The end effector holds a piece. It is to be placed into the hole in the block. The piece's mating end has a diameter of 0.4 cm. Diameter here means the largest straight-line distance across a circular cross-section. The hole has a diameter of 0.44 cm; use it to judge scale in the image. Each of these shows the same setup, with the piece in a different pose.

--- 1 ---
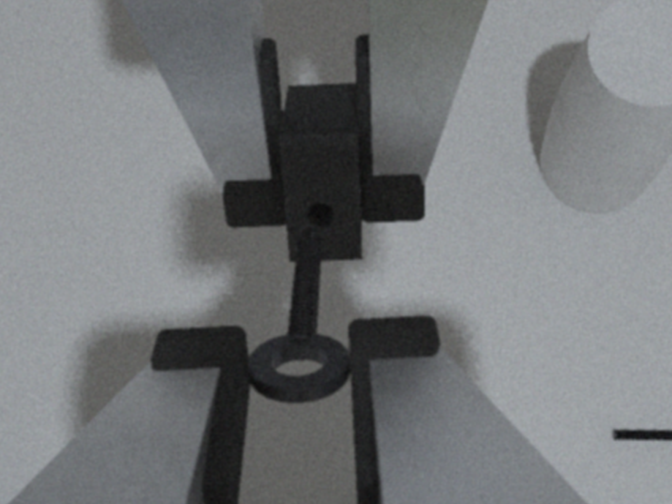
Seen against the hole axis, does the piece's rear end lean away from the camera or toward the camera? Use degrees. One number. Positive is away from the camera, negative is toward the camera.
0.0
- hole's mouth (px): x=320, y=215
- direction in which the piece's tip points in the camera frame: [-0.01, -0.52, 0.85]
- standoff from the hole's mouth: 7 mm

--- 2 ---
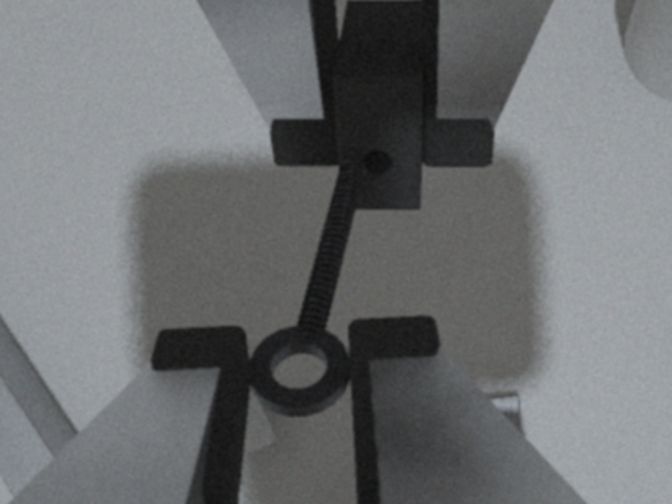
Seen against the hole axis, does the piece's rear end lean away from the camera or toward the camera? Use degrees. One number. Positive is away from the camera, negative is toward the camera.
11.5
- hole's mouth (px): x=376, y=163
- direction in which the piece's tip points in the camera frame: [0.17, -0.78, 0.59]
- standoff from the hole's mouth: 1 mm

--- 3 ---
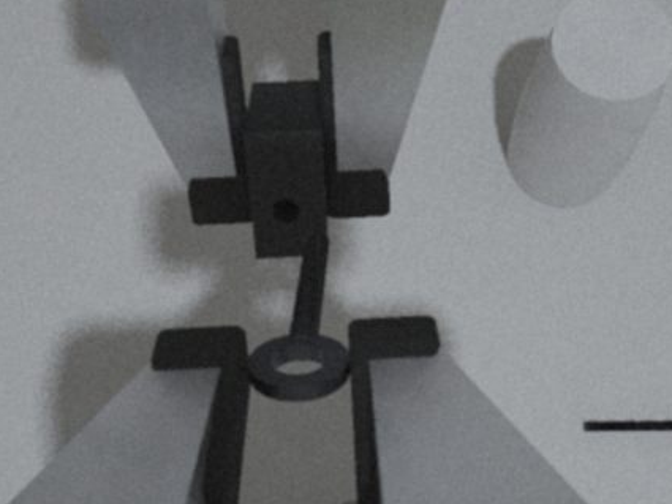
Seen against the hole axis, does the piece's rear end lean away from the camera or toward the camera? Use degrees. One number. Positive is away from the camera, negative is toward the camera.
-1.4
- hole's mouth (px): x=286, y=211
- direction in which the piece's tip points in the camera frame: [0.02, -0.50, 0.87]
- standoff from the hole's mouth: 8 mm

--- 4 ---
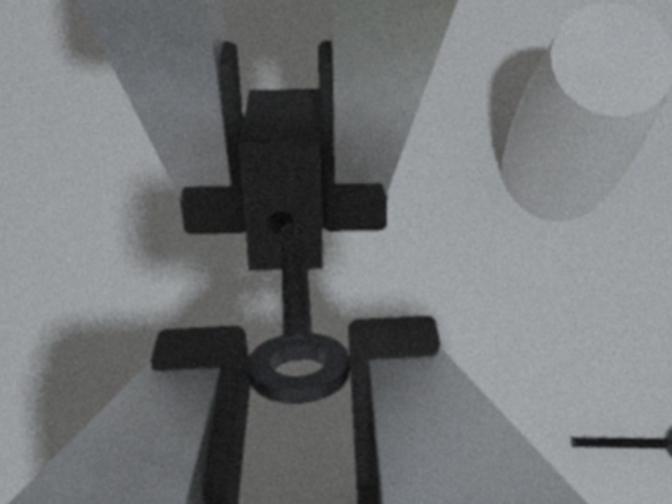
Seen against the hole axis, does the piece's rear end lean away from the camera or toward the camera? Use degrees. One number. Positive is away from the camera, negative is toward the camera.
0.2
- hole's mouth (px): x=281, y=223
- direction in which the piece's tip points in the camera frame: [-0.08, -0.53, 0.84]
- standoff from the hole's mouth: 4 mm

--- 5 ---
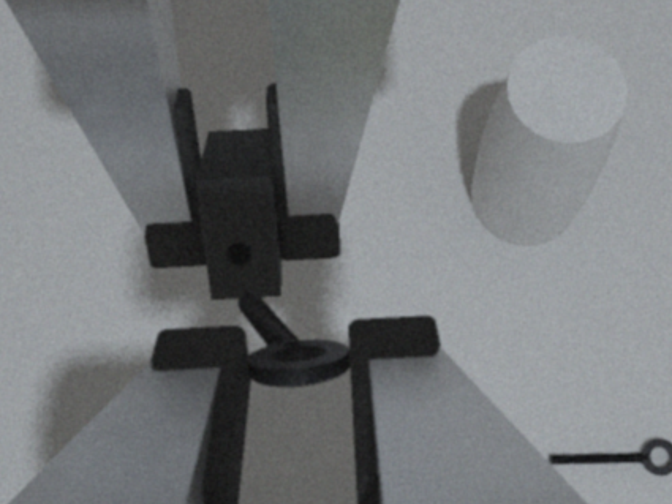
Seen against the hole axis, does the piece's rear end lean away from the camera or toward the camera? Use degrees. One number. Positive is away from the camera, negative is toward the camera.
-17.3
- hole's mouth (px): x=239, y=254
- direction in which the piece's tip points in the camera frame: [-0.28, -0.23, 0.93]
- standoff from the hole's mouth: 13 mm

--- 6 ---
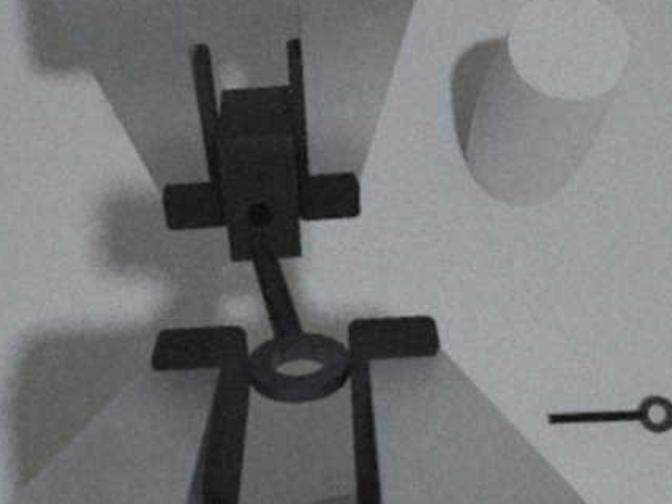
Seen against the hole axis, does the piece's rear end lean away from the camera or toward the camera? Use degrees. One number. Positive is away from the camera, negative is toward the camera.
-0.7
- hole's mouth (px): x=260, y=215
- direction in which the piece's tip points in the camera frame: [-0.23, -0.51, 0.83]
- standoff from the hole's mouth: 12 mm
